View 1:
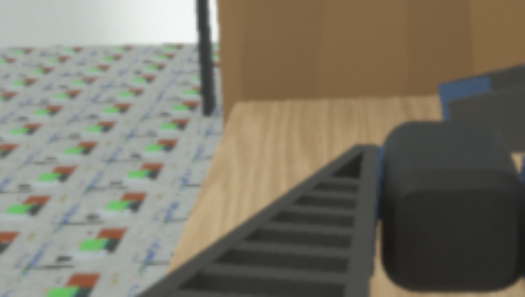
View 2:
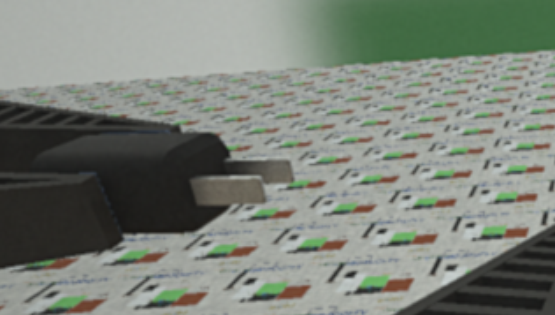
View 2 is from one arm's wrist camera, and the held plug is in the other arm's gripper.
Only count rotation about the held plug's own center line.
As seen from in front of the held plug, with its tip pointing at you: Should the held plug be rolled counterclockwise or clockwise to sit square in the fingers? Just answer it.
Counterclockwise

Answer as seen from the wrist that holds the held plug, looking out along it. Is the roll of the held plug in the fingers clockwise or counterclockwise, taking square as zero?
Counterclockwise
